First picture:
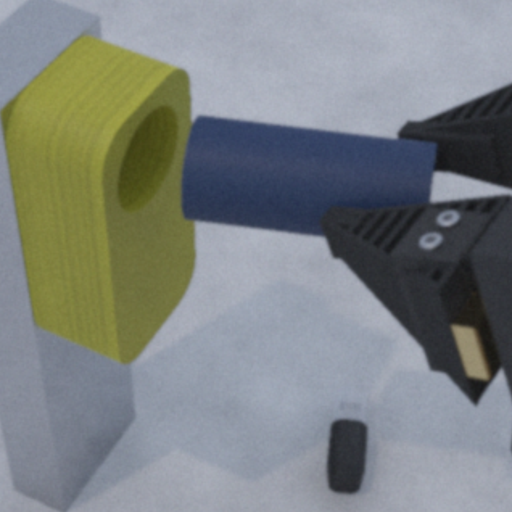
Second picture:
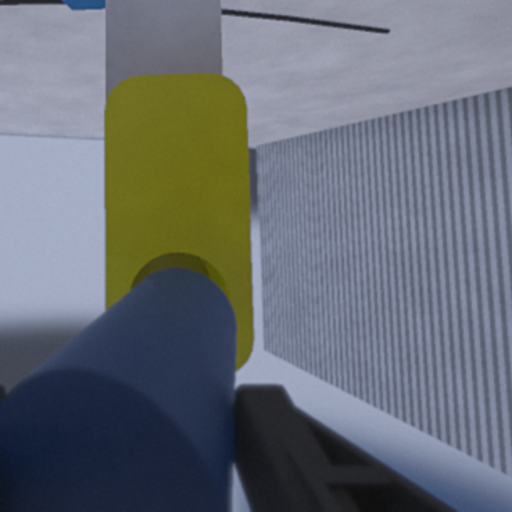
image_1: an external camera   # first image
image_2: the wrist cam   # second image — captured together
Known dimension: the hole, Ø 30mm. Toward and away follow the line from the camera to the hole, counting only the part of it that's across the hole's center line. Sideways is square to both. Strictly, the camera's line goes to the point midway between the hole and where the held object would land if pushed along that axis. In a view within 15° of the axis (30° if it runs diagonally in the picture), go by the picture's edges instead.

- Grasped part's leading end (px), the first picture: (193,167)
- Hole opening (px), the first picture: (148,159)
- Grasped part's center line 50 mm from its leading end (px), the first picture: (384,191)
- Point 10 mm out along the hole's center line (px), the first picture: (182,172)
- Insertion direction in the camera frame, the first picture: [-0.90, -0.33, 0.27]
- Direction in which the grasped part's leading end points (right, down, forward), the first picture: [-0.99, -0.12, 0.08]
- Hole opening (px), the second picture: (179,303)
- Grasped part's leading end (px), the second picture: (179,321)
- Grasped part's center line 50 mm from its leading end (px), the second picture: (122,436)
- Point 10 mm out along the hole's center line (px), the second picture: (185,313)
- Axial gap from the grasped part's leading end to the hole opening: 12.5 mm
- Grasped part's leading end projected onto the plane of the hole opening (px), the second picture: (173,308)
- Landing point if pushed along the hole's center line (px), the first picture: (152,151)

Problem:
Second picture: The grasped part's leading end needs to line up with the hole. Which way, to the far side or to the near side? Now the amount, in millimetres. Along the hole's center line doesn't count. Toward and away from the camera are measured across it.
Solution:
Near side, 0.4 mm

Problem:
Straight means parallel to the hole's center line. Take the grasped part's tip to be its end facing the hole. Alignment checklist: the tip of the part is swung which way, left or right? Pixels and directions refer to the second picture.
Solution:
right

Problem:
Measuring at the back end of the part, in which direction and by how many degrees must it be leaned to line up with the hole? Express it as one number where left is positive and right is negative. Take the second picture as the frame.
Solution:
-16°
